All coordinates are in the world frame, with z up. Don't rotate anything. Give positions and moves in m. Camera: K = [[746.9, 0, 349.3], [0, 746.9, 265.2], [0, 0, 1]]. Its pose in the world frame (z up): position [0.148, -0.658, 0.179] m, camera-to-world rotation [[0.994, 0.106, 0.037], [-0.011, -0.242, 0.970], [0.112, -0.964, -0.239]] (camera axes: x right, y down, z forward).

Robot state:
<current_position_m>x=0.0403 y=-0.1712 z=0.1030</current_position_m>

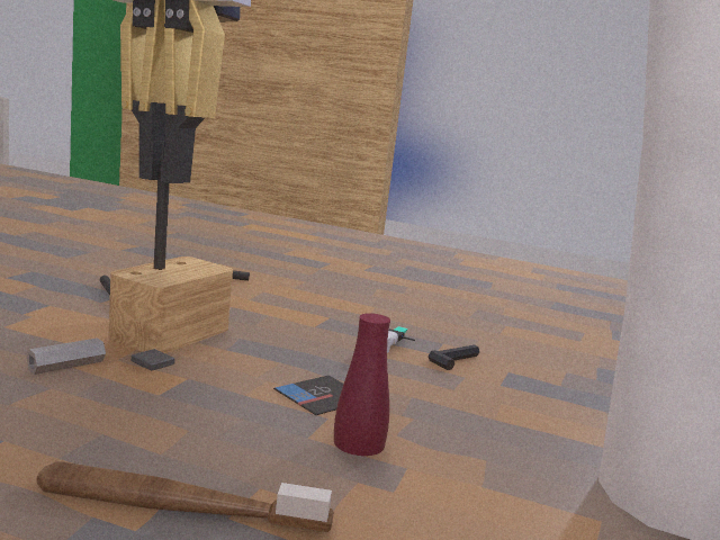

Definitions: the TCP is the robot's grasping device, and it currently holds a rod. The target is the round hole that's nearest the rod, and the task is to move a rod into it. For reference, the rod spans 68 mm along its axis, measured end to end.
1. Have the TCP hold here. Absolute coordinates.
x=0.0403 y=-0.1712 z=0.1030
